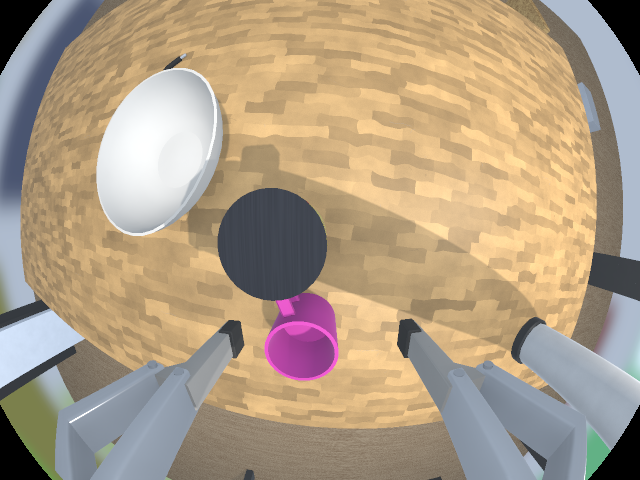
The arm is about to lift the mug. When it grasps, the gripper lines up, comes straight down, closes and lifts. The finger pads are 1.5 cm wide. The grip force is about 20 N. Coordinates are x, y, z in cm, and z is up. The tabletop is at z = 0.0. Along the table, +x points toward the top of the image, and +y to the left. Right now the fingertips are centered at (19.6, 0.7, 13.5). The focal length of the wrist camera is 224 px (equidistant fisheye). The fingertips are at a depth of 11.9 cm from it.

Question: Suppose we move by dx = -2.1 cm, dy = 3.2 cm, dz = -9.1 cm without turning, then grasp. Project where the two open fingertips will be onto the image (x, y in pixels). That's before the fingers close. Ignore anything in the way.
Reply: (245, 306) and (335, 307)

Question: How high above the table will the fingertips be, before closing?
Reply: 4.4 cm

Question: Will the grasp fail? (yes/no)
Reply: no
